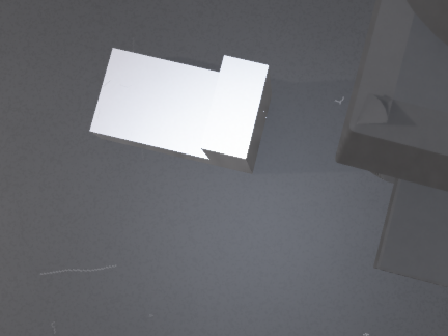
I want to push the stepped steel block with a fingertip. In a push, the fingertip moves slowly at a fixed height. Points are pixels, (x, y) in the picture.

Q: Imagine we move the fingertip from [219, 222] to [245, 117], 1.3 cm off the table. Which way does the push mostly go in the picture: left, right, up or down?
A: up

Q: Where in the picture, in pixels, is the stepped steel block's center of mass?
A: [197, 112]

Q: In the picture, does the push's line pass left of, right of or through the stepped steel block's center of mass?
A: Right of it

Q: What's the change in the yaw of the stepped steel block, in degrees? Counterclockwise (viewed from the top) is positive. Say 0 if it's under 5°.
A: 41
